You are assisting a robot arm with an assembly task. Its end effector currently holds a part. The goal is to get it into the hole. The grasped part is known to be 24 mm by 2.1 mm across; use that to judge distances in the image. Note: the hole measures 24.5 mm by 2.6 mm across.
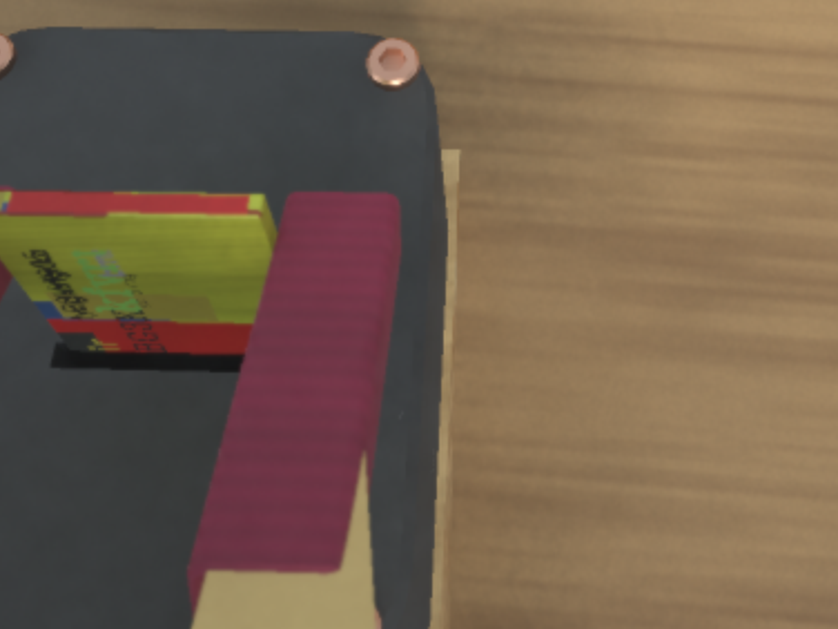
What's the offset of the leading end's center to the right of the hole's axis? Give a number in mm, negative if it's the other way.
3.0
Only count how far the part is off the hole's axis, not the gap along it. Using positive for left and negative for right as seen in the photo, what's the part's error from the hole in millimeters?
-3.0 mm
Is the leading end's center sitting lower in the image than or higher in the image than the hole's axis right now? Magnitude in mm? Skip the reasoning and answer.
0.2 mm higher
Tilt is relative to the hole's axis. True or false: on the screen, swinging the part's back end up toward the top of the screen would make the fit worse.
True
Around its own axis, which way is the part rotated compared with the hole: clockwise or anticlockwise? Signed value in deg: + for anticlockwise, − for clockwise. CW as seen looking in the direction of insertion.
0
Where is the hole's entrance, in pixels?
(170, 357)
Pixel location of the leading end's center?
(191, 342)
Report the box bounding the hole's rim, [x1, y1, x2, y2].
[49, 341, 290, 373]
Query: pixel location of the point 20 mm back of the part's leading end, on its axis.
(147, 262)
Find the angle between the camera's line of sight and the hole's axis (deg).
21
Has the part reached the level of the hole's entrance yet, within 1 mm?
No
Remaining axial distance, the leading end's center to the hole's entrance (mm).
4.2 mm
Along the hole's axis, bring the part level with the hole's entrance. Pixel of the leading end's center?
(199, 355)
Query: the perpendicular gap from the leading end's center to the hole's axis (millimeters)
3.0
